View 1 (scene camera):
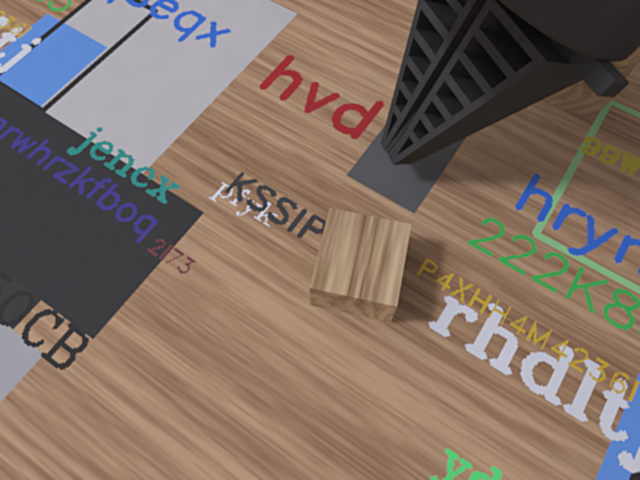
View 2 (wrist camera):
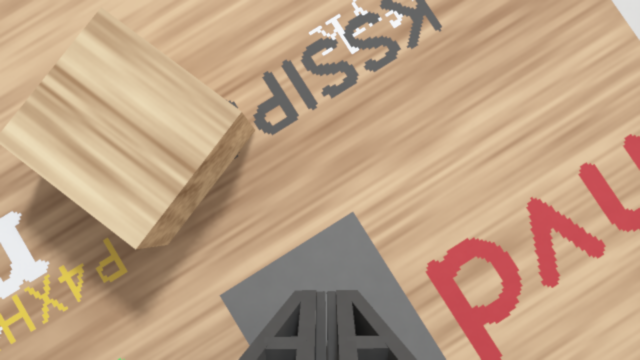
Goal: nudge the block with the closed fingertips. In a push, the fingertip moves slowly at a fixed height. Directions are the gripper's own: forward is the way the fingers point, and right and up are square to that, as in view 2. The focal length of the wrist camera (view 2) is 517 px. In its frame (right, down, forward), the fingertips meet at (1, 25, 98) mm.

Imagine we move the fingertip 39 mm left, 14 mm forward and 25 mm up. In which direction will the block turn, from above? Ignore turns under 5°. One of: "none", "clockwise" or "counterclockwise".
clockwise

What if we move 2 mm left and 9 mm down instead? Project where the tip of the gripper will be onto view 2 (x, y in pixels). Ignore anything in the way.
(316, 349)

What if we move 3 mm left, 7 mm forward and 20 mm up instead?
(309, 202)
